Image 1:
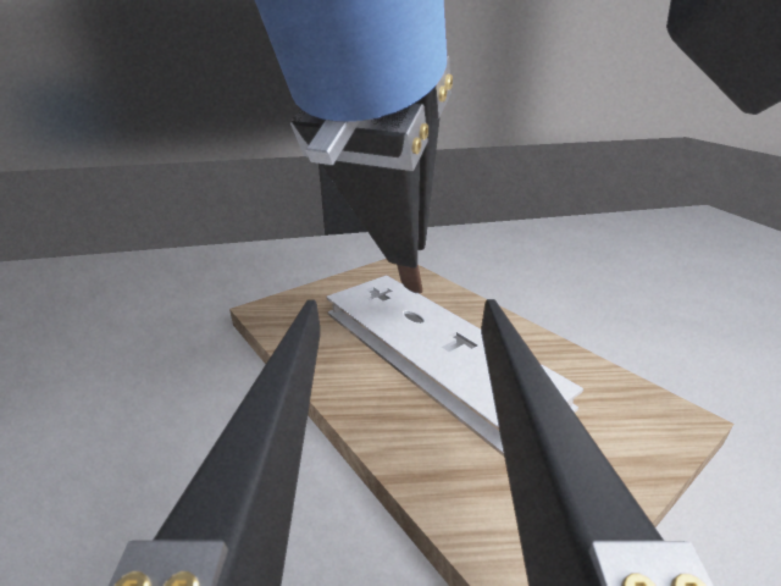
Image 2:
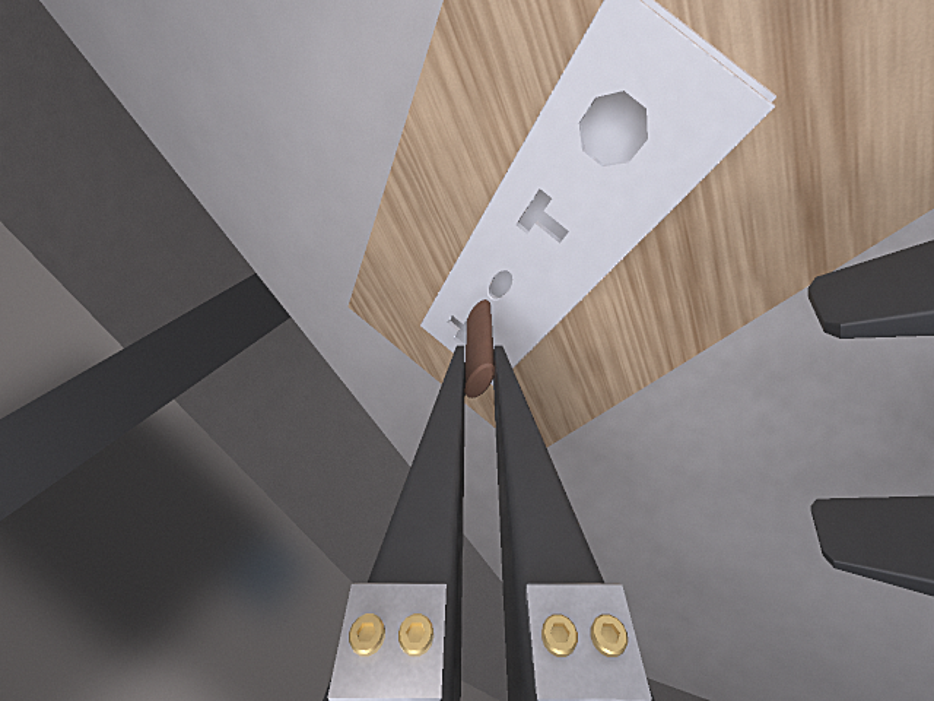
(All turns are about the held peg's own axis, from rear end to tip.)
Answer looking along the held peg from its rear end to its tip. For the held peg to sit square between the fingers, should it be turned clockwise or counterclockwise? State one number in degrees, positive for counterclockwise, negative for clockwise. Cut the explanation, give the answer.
24
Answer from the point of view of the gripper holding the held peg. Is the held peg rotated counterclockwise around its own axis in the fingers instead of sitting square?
no
